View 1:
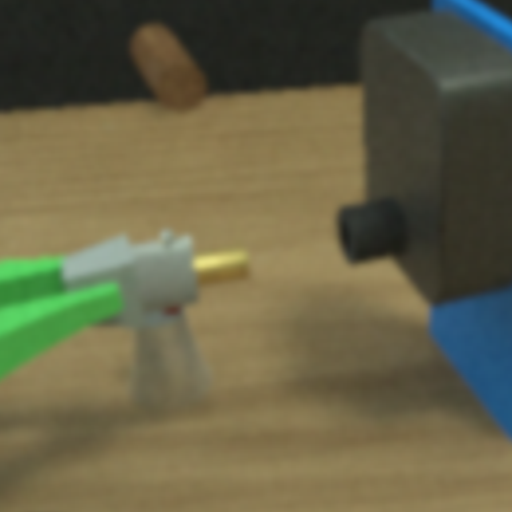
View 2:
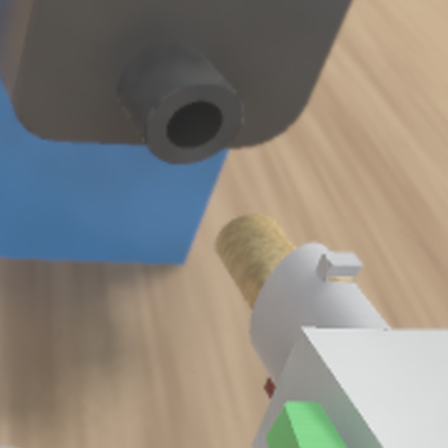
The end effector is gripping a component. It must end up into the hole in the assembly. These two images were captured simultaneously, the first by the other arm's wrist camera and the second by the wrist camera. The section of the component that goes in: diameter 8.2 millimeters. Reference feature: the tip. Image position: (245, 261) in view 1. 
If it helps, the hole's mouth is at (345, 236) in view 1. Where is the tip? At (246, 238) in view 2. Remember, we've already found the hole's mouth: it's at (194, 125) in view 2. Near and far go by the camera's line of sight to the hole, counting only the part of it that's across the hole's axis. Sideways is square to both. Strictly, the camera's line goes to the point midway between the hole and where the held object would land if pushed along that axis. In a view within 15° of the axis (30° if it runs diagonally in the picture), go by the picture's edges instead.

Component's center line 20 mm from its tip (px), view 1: (164, 275)
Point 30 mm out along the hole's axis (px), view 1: (227, 260)
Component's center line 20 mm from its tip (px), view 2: (318, 344)
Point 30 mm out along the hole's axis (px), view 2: (286, 246)
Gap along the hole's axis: 25 mm
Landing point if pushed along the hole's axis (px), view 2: (176, 138)
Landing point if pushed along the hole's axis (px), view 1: (342, 241)
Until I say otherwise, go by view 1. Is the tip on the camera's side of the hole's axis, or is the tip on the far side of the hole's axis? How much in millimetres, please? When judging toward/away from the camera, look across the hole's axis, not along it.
3 mm to the far side
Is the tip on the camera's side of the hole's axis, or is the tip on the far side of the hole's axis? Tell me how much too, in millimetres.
3 mm to the far side
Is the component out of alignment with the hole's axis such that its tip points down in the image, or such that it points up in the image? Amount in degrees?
2° down
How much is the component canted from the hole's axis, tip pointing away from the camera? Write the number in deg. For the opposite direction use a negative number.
-1
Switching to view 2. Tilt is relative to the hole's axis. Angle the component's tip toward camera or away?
toward
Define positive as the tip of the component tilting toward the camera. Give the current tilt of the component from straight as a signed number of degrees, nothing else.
-2
